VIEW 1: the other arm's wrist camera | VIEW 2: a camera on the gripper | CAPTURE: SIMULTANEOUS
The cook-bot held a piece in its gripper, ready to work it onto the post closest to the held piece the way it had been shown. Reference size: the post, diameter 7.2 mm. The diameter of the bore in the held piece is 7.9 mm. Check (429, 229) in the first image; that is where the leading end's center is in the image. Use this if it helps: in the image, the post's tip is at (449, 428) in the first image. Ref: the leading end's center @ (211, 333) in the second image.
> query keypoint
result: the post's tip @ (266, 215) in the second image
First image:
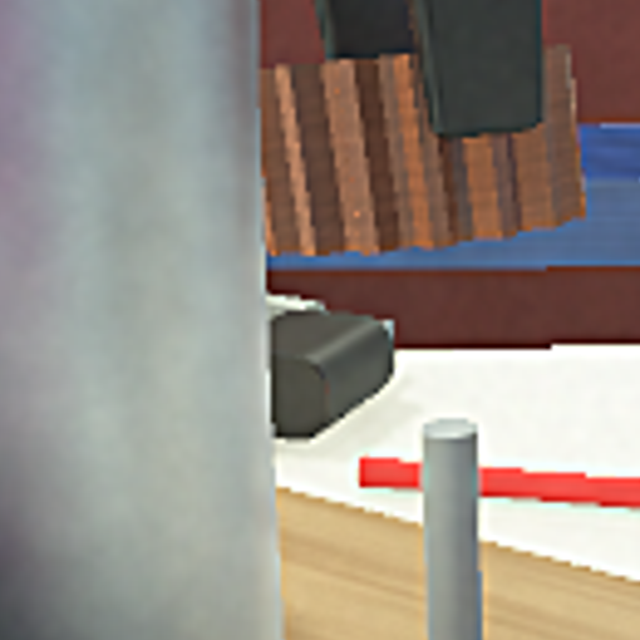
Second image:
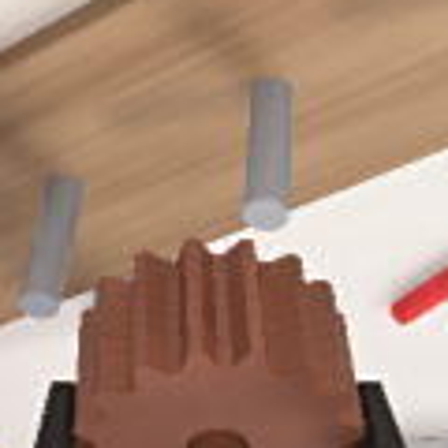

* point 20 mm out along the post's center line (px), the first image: (445, 274)
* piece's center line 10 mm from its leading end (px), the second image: (214, 390)
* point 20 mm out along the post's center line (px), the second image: (261, 314)
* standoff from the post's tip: 27.1 mm
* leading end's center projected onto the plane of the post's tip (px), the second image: (223, 195)
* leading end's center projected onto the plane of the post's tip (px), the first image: (436, 451)
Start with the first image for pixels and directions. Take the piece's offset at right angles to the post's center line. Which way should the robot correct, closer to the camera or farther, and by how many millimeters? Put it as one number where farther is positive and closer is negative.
+7.6 mm
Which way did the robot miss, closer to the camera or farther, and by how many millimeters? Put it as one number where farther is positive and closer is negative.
-7.6 mm
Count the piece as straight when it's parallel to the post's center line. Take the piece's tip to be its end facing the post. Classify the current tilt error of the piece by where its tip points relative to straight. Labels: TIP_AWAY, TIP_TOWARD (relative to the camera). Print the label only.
TIP_TOWARD
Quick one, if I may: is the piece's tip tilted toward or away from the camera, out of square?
Toward
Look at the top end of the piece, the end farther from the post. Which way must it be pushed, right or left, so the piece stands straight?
Right
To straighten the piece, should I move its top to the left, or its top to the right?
Top to the right
